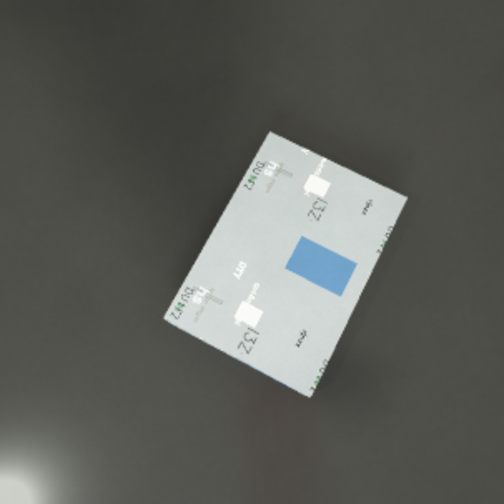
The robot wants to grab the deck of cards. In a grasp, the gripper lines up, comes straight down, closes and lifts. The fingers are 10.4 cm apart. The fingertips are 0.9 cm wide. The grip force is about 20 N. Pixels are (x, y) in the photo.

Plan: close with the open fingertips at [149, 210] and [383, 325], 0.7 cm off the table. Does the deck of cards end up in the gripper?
Yes
